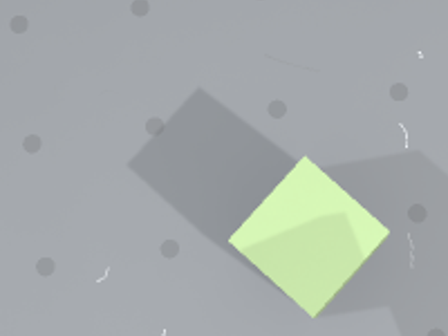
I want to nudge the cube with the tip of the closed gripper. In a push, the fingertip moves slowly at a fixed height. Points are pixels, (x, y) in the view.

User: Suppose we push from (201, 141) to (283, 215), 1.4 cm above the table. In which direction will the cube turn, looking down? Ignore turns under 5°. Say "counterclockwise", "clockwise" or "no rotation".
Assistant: no rotation
